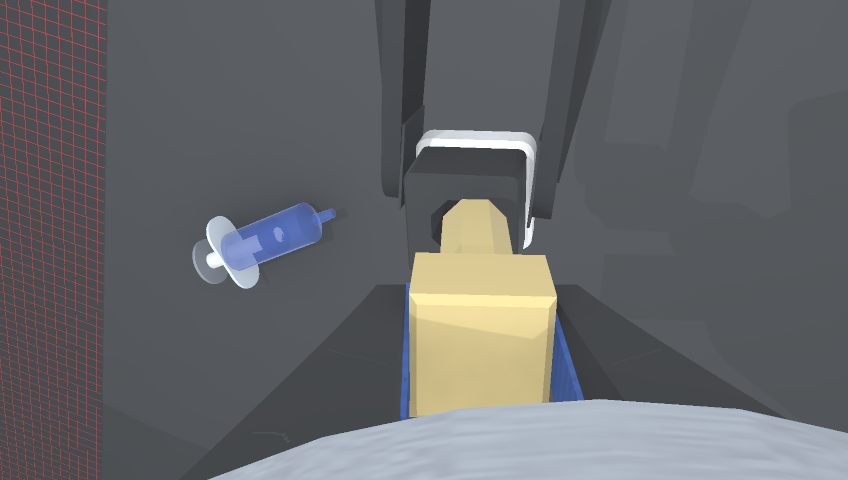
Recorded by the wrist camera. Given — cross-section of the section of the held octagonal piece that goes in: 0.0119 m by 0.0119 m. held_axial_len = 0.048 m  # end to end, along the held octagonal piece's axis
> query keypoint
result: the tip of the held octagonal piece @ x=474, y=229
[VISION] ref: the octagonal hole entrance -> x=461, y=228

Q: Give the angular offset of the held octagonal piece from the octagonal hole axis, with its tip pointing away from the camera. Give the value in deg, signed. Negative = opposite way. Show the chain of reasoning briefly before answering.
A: If it were straight, the held octagonal piece would be seen about 28° from end-on
It's seen about 20° from end-on
Its tail end leans 28 - 20 = 8° towards the camera, so its tip points away from the camera
=> 8

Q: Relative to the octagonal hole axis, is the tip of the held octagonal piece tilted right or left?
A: Left

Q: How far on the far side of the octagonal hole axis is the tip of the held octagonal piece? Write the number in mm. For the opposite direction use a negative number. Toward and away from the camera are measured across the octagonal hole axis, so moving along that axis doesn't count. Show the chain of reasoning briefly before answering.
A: Tip at x=474, y=229, octagonal hole at x=461, y=228
Gap along the axis ≈ 9.2 mm
Pushed straight in, it lands at x=481, y=209
Its miss has a component of 25.4 px towards the camera
Scale that way ≈ 4.39 px/mm
Offset = 25.4 / 4.39 = 5.8 mm
=> -5.8

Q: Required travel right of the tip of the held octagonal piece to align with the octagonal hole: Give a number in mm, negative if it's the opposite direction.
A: -2.5
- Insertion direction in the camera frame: [0.22, -0.45, 0.86]
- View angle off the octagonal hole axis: 28°
